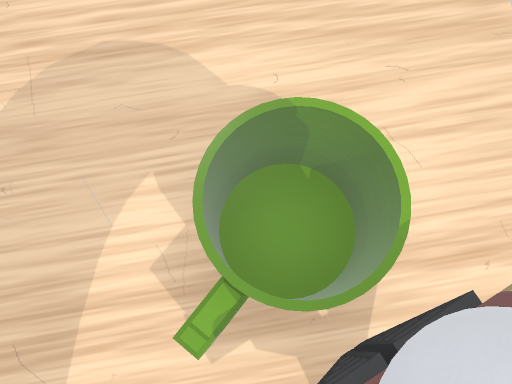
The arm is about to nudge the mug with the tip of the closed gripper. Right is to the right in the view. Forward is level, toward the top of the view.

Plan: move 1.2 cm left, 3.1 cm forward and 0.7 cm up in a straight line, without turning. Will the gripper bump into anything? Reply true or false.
true
